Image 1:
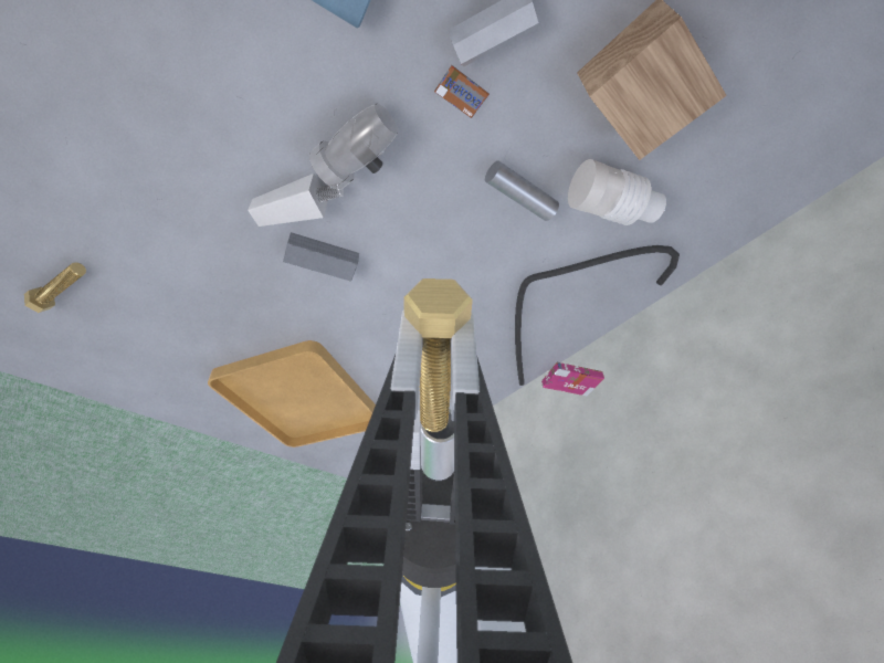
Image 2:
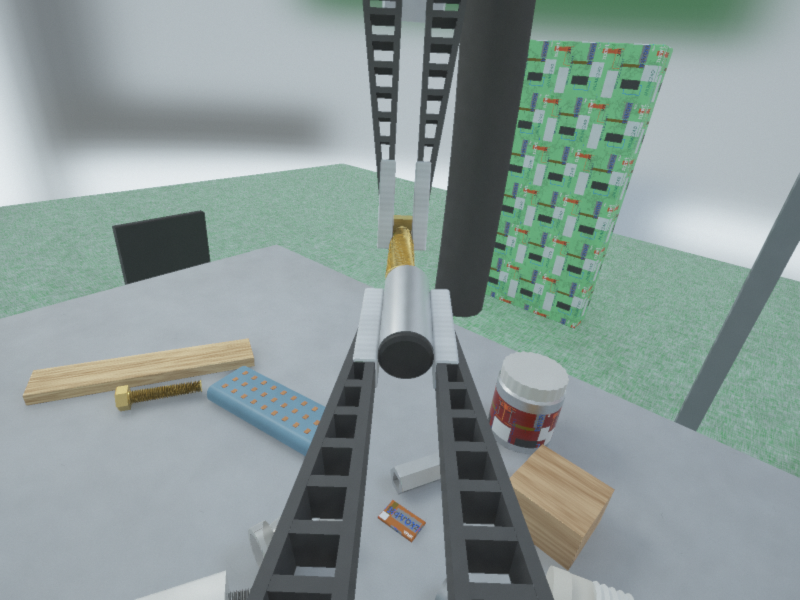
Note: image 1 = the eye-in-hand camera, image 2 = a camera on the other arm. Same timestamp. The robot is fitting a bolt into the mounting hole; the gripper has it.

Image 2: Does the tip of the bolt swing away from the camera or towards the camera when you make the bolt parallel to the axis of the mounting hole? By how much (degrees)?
Away, 8°

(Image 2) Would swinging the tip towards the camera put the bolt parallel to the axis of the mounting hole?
No

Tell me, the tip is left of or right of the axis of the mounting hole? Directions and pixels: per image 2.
Left

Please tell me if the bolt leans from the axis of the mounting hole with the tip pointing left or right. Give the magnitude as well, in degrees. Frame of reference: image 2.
0°
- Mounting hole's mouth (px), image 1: (440, 424)
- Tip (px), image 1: (434, 420)
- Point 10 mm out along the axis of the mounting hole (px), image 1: (441, 413)
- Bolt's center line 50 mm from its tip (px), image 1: (436, 334)
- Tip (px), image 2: (400, 279)
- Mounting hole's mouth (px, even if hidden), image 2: (407, 284)
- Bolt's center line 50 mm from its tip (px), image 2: (401, 242)
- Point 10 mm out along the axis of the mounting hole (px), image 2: (407, 271)
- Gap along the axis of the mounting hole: 3.3 mm
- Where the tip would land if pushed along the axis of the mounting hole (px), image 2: (399, 284)
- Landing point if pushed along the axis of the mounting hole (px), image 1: (434, 423)

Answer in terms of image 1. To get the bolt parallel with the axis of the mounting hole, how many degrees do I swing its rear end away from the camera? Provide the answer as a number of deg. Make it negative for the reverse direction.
-8

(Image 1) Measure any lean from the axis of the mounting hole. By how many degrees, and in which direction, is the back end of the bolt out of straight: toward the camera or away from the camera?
8°, away from the camera

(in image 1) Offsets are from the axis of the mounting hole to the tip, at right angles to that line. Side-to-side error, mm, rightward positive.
-2.7 mm
